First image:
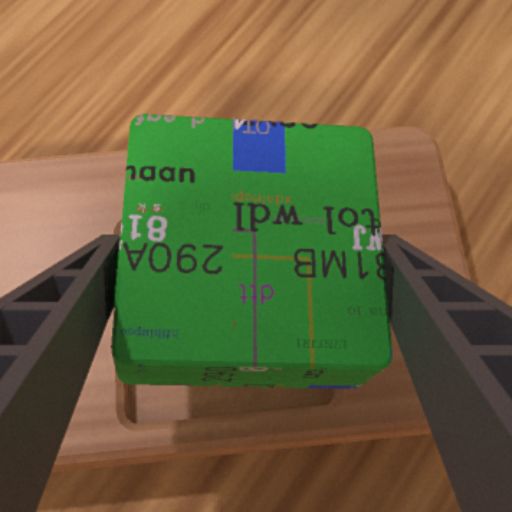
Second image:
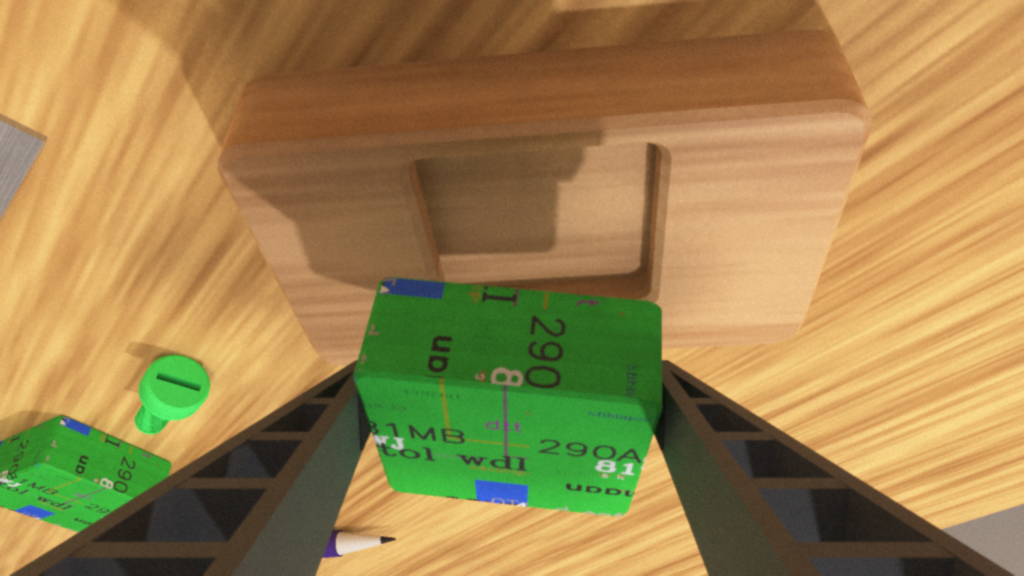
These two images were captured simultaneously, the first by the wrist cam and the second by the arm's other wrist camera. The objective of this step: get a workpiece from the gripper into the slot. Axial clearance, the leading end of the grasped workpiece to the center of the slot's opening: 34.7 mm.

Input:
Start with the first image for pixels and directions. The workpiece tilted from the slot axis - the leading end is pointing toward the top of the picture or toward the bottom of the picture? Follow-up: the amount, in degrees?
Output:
down, 1 deg

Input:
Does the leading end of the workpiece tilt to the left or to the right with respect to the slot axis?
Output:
left

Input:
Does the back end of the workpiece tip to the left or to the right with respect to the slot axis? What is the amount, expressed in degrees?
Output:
right, 7 deg

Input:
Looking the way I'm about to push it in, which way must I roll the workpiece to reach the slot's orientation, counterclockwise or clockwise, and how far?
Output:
Counterclockwise, 5°.

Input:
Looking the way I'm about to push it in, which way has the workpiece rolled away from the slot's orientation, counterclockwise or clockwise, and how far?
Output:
Clockwise, 5°.

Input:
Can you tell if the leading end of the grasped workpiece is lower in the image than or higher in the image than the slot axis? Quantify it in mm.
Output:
higher, 1.0 mm

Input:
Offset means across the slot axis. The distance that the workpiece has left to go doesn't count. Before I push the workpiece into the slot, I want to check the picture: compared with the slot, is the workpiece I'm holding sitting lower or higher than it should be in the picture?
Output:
higher

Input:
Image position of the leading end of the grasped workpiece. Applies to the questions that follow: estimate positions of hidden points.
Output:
(242,267)

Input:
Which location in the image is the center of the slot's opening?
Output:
(223,307)

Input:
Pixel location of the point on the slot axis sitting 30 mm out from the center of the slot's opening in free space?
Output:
(219,276)

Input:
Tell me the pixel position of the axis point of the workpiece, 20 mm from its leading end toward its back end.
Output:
(252,237)

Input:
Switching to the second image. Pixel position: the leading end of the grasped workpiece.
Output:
(518,361)

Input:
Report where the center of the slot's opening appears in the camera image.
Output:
(540,242)

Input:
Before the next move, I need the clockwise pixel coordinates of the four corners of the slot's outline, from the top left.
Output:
(404,166), (663,147), (651,304), (446,315)

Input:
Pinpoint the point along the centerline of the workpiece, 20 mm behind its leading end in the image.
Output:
(507,442)

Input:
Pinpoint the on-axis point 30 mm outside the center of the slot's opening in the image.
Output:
(543,341)

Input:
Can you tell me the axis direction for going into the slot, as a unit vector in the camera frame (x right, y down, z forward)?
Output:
[0.00, -0.79, 0.62]

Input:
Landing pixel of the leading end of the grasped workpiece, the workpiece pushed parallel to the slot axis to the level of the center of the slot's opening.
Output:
(517,244)

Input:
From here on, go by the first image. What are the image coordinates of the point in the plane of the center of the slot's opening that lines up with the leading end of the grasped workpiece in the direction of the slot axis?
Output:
(243,304)

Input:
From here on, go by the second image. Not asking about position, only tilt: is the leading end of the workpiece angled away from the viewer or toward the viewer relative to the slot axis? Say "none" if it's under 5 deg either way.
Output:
none
